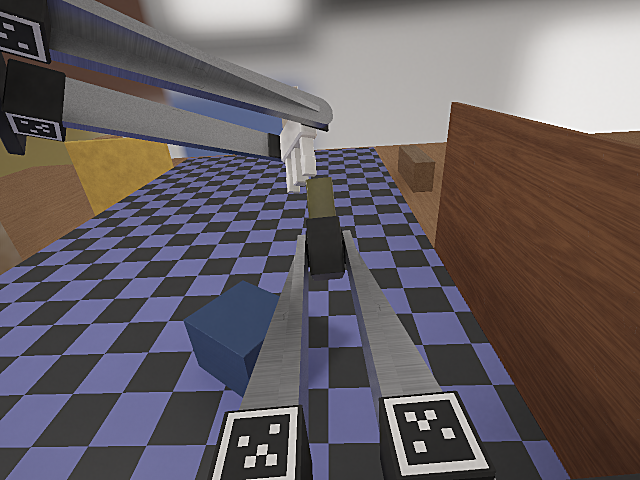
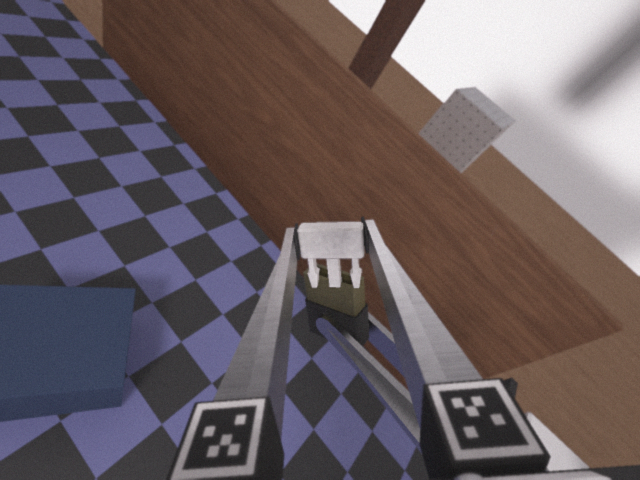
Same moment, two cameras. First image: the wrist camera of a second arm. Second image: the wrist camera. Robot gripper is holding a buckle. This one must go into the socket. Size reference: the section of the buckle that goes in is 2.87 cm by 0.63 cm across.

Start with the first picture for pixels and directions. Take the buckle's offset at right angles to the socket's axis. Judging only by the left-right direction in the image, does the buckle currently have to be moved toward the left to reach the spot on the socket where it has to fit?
No
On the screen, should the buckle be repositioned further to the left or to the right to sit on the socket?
It should be repositioned further to the right.
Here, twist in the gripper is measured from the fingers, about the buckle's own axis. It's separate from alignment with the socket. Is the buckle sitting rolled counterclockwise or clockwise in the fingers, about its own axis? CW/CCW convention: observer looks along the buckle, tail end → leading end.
Clockwise
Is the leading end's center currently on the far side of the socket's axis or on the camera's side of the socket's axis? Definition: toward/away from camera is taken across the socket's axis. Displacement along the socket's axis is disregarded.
Camera's side
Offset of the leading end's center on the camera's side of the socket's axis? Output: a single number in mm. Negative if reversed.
7.8
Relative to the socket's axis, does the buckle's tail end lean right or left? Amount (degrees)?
0°
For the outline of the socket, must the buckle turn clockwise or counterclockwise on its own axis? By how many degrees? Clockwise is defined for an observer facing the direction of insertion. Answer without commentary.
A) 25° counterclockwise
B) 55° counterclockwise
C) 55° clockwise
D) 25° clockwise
D
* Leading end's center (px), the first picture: (301, 184)
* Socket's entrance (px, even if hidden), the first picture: (319, 191)
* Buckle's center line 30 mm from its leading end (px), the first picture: (296, 130)
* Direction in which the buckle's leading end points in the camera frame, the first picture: [0.09, 0.98, -0.20]
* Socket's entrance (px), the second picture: (332, 274)
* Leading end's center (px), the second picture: (335, 284)
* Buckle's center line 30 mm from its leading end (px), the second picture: (330, 235)
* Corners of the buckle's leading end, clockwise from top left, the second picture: (313, 280), (359, 281), (359, 288), (311, 287)
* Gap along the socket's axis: 1.6 mm
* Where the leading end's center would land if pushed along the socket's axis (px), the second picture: (336, 286)
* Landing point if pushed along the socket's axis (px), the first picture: (301, 187)
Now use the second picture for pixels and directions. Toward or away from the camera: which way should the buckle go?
Away from the camera
